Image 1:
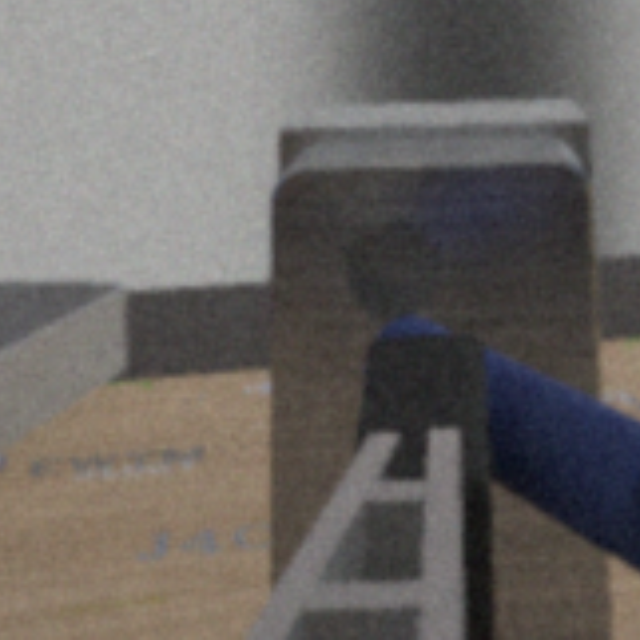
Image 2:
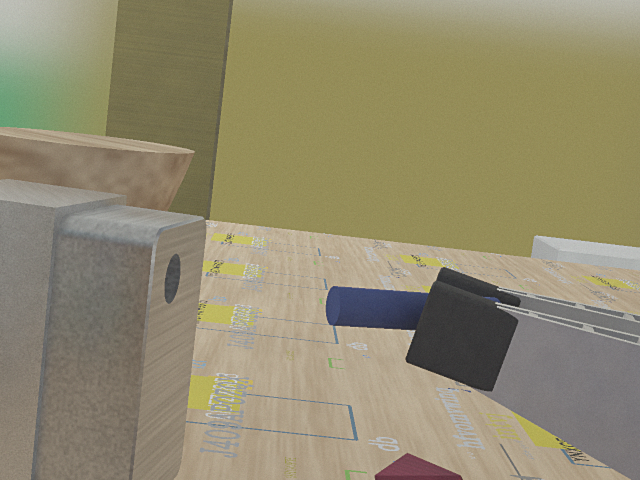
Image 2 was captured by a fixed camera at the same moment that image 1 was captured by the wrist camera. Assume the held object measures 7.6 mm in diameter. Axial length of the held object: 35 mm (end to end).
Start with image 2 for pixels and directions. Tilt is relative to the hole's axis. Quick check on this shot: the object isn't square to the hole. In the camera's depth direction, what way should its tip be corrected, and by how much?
Away from the camera, 29.4°
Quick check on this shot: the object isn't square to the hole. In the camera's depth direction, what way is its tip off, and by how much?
Toward the camera, 29.4°
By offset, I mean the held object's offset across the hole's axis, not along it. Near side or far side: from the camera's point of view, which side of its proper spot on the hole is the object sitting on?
Far side
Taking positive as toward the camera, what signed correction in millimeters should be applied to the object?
+2.9 mm
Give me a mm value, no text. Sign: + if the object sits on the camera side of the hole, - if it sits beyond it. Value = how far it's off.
-2.9
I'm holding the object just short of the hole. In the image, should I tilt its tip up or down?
Up
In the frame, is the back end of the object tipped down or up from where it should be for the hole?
up
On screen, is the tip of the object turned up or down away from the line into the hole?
down
